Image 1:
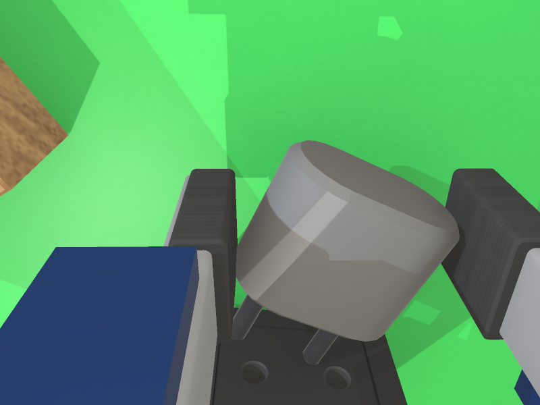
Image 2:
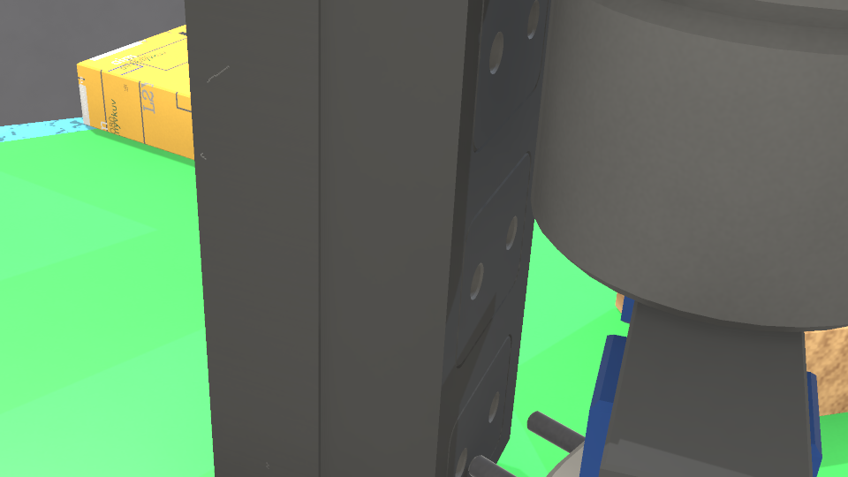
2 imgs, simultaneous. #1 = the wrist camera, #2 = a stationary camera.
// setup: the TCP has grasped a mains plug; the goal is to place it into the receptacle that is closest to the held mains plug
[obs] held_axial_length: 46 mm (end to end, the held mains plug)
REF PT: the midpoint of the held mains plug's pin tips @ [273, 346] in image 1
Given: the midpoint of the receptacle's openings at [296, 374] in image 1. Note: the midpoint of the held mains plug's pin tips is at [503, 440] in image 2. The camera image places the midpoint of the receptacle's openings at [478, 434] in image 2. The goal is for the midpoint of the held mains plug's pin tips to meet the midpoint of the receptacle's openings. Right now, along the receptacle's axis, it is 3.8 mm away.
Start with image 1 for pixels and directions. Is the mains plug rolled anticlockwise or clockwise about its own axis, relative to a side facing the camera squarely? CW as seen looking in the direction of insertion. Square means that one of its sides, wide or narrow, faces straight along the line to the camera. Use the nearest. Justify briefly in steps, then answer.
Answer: Across its leading end, its midline runs from [226, 331] to [317, 360]
Square to the camera, that would run from [232, 316] to [315, 377]
So it's rolled about 26° anticlockwise
Final answer: anticlockwise
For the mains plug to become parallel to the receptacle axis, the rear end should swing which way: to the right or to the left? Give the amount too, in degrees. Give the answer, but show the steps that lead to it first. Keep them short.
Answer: Leading end at [273, 346]
30 mm back along its center line: [337, 248]
If it were straight, that would be at [291, 238]
The difference has a component of 47.6 px to the right
At about 5.04 px/mm, that's 47.6 / 5.04 = 9.4 mm
Its rear end leans asin(9.4 / 30) = 18° that way, so its leading end points to the left
Final answer: left, 18°
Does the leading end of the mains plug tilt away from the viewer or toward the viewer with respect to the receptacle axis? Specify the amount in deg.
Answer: toward, 4°
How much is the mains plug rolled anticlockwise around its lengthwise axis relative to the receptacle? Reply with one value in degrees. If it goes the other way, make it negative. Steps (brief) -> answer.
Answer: Across its leading end, its midline runs from [226, 331] to [317, 360]
Matched to the receptacle, that would run from [226, 331] to [317, 360]
So it's rolled about 0°
Final answer: 0
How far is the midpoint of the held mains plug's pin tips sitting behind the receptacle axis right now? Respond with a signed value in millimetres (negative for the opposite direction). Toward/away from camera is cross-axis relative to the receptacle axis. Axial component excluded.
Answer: 3.2
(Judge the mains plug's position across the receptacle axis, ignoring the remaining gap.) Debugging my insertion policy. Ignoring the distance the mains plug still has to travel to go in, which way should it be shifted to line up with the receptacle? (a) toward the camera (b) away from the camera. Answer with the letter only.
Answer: a
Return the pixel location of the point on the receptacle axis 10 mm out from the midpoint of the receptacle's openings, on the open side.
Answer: [302, 343]
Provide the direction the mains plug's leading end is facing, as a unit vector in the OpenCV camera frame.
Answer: [-0.44, 0.80, 0.42]
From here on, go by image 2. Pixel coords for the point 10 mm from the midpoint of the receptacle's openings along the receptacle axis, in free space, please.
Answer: [527, 449]
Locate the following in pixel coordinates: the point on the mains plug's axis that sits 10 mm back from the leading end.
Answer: [544, 464]
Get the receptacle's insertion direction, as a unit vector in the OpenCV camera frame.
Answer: [-0.92, -0.22, 0.31]
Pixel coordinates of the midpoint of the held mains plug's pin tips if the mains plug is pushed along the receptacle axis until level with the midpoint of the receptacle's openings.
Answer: [485, 435]
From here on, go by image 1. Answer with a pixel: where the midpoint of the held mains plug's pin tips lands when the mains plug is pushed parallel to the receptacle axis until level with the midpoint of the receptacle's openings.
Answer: [271, 357]
